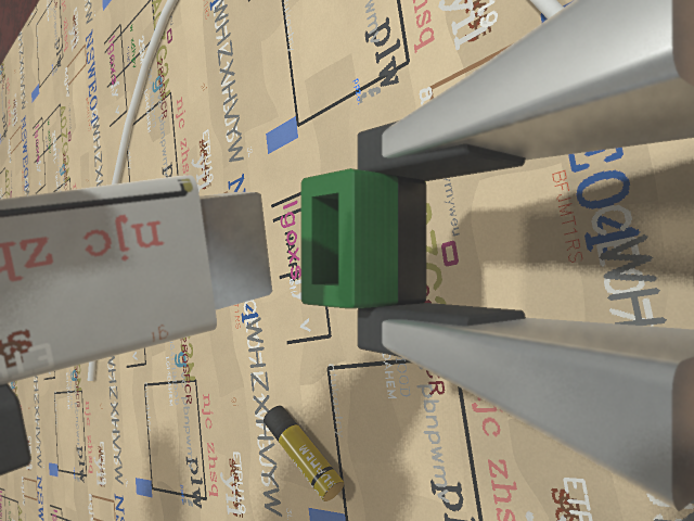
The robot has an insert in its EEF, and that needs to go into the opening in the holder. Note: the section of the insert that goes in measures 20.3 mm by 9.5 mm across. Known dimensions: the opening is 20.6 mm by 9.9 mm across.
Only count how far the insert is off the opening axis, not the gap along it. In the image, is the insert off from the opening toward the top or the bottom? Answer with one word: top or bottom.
bottom

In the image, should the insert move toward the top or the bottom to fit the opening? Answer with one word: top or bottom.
top

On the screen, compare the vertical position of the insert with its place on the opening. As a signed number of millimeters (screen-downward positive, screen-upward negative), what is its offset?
+1.0 mm

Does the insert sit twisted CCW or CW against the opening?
It sits twisted 5° CW.

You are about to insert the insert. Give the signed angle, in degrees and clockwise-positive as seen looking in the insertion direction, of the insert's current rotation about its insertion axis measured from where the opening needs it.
+5°

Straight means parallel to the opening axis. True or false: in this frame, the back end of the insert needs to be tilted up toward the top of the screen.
True

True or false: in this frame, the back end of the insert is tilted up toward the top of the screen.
False

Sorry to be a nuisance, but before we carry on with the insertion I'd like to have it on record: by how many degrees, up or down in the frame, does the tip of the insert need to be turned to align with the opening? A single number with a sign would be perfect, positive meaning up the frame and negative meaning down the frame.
-11°

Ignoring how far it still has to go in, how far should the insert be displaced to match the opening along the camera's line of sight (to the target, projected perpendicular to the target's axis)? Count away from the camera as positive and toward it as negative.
+1.6 mm
